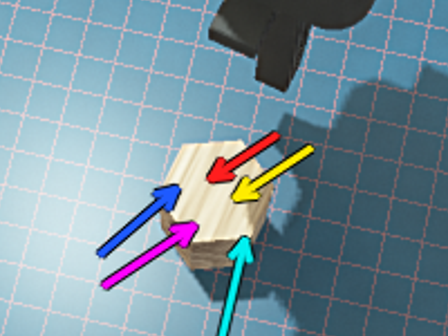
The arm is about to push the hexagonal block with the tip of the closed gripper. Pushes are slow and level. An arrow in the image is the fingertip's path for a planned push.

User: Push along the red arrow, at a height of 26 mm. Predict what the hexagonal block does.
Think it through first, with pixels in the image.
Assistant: The push goes from [275, 135] to [211, 178].
In the image, it goes mostly left.
The center of mass is at [214, 208]. Projected to the push's height, it's at [215, 203].
The push's line passes above the center of mass.
Pushing left, above the center of mass, turns it counterclockwise.
Answer: It slides, and turns counterclockwise by about 35° (seen from above).
